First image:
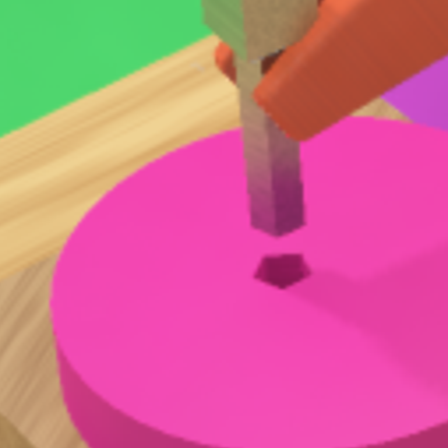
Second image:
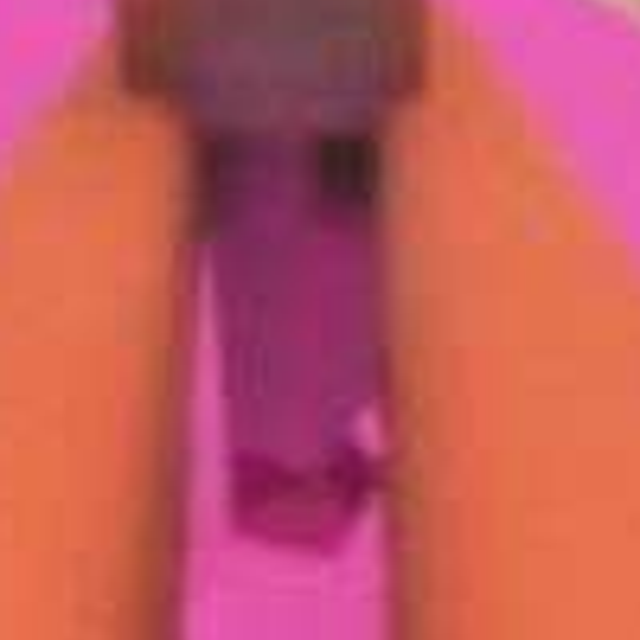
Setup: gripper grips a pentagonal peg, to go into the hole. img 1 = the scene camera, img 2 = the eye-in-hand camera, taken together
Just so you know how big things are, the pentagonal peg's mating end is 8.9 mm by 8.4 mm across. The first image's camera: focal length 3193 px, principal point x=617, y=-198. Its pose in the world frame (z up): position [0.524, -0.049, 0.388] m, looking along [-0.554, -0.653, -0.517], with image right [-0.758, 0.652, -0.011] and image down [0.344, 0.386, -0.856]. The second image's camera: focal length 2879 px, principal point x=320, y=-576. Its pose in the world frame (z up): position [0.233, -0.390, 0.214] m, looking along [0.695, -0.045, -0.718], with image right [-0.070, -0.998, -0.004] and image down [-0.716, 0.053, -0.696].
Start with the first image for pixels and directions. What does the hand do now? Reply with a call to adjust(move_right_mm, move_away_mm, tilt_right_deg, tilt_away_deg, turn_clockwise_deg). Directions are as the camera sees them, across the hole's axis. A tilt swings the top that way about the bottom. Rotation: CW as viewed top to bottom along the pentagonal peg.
adjust(-0.1, 0.2, 0, 1, -4)
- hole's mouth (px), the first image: x=282, y=269
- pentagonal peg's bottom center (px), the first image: x=279, y=220
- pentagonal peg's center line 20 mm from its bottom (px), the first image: x=270, y=121
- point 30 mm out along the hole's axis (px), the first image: x=270, y=120
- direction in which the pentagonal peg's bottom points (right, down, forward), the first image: [0.01, 0.85, 0.53]
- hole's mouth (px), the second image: x=300, y=479
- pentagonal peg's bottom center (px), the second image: x=293, y=396
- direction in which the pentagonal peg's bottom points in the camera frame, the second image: [0.01, 0.70, 0.71]
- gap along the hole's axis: 10 mm
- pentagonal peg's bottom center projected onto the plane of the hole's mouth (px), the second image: x=295, y=478
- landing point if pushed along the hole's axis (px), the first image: x=283, y=270
